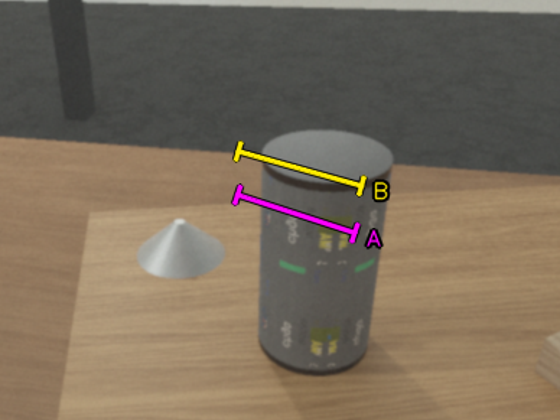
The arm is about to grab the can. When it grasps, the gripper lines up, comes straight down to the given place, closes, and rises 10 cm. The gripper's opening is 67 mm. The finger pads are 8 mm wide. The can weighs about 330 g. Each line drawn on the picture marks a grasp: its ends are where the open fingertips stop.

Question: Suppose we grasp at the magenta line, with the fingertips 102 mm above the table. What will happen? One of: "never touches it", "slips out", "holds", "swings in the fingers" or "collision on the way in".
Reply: slips out
